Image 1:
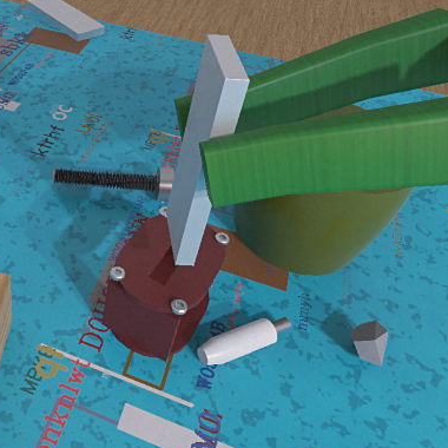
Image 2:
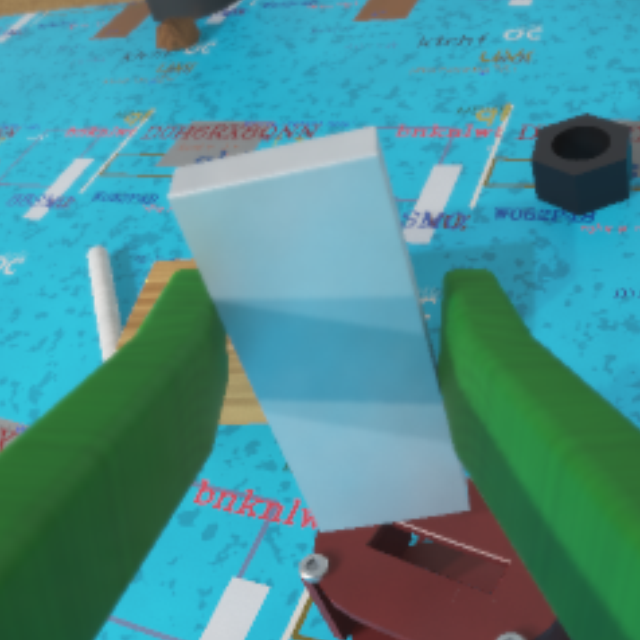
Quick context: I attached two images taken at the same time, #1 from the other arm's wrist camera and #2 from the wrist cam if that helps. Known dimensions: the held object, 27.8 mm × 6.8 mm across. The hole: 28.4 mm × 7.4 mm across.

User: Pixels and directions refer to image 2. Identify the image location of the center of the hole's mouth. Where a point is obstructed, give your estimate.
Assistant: (436, 554)
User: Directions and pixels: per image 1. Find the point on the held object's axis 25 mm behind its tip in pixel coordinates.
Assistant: (191, 190)
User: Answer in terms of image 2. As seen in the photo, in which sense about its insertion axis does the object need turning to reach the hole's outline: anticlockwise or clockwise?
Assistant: clockwise
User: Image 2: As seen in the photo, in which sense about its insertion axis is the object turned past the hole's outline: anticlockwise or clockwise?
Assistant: anticlockwise
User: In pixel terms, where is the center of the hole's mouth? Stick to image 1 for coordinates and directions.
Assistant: (170, 258)
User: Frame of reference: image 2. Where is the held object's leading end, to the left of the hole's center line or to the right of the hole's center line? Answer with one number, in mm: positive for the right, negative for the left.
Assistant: -4.8
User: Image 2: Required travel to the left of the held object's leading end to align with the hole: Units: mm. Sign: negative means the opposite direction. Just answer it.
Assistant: -4.8
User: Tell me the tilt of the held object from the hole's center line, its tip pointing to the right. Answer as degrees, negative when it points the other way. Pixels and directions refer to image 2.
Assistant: 0
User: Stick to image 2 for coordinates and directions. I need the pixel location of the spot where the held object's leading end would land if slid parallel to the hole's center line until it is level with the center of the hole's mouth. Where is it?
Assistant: (411, 555)
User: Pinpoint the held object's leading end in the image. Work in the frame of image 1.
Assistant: (179, 238)
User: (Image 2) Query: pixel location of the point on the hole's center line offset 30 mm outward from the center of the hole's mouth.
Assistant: (408, 467)
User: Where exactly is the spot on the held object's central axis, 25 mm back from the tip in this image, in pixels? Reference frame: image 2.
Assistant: (364, 425)
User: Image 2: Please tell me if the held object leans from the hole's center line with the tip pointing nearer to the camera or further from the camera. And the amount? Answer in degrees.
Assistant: 0 deg
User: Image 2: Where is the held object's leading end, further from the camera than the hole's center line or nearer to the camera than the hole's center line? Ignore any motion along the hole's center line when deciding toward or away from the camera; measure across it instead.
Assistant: Further
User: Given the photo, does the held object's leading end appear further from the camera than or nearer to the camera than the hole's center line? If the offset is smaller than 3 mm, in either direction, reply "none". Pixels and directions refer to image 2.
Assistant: none
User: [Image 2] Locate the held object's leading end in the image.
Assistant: (394, 507)
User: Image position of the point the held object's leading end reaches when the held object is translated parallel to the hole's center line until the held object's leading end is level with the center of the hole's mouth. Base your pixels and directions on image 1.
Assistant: (171, 267)
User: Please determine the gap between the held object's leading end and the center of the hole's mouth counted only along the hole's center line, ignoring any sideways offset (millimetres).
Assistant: 17.8
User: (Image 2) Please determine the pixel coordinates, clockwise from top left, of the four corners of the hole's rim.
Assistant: (386, 517), (508, 562), (491, 592), (367, 545)
